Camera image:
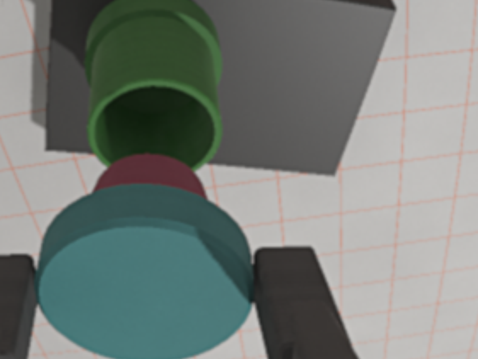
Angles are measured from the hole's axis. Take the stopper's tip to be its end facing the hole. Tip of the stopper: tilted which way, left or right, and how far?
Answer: 3° to the right
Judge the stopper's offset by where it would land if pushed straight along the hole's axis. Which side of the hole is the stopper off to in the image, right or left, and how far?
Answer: Left, 1 mm
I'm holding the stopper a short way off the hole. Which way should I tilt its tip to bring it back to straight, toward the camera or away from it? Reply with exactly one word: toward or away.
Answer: toward
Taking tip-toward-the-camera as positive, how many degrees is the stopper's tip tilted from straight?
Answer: -3 degrees
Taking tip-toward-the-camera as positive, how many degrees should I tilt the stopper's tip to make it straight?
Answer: 3 degrees
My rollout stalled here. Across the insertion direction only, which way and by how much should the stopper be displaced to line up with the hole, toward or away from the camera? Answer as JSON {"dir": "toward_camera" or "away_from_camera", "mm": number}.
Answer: {"dir": "away_from_camera", "mm": 6}
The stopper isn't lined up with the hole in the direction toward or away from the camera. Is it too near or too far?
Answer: Too near
